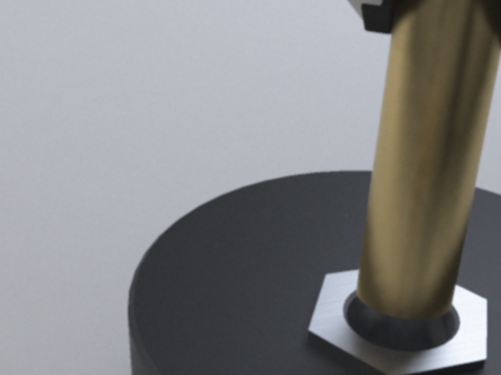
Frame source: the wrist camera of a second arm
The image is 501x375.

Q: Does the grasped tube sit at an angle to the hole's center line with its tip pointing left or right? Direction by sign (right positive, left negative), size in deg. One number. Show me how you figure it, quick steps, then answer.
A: Tip at (404, 295)
50 mm back along its center line: (444, 53)
If it were straight, that would be at (440, 62)
The difference has a component of 2.2 px right
At about 5.61 px/mm, that's 2.2 / 5.61 = 0.4 mm
Its upper end leans asin(0.4 / 50) = 0° that way
=> 0
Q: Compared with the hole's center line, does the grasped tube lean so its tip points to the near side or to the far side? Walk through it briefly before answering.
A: If it were straight, the grasped tube would be seen about 56° from end-on
It's seen about 63° from end-on
Its upper end leans 63 - 56 = 7° to the far side, so its tip points to the near side
=> Near side
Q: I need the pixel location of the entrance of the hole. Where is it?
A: (401, 314)
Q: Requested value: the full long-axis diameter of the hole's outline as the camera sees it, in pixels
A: 110
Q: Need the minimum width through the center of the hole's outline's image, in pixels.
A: 64
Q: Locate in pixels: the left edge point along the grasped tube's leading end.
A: (356, 287)
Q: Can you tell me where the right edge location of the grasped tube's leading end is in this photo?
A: (452, 303)
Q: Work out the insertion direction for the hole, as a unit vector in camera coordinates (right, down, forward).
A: [-0.11, 0.84, 0.54]
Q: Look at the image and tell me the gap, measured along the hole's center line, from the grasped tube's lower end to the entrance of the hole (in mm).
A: 5.6
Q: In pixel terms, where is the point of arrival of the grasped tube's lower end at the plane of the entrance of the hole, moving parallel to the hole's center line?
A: (400, 316)
